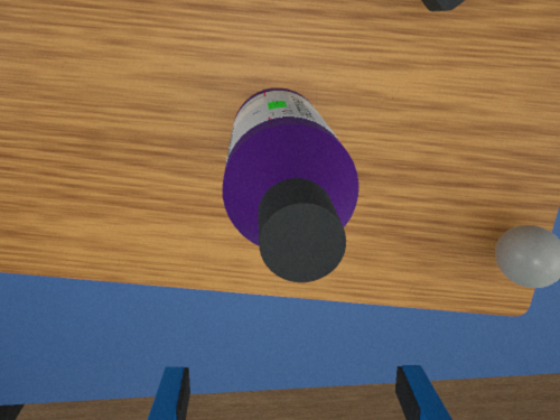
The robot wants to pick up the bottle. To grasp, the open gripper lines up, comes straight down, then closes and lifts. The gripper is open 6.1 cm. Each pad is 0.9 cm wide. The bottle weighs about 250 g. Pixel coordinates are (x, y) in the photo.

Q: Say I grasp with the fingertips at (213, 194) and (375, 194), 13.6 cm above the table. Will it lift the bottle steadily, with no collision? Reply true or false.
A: true
